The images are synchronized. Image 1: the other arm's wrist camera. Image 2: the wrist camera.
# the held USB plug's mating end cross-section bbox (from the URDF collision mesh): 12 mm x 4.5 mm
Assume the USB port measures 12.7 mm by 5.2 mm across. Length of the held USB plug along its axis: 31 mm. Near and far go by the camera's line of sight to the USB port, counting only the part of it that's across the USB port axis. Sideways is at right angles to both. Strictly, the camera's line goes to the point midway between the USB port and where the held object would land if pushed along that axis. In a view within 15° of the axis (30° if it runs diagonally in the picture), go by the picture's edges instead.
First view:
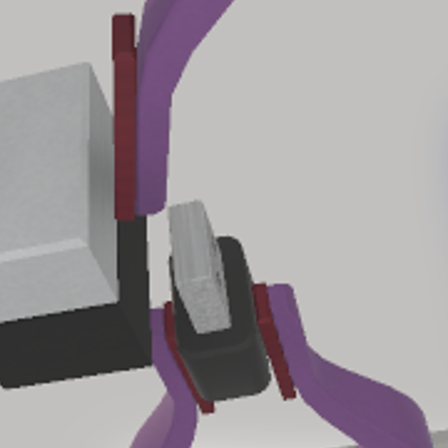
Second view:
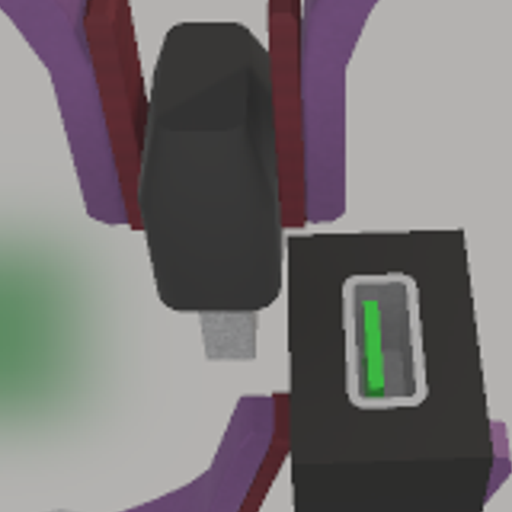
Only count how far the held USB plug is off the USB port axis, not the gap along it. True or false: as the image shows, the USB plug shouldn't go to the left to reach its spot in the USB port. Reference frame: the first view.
False

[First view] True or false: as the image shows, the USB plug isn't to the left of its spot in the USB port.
True

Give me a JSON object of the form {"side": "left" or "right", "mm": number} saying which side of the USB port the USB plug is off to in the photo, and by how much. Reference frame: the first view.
{"side": "right", "mm": 14}
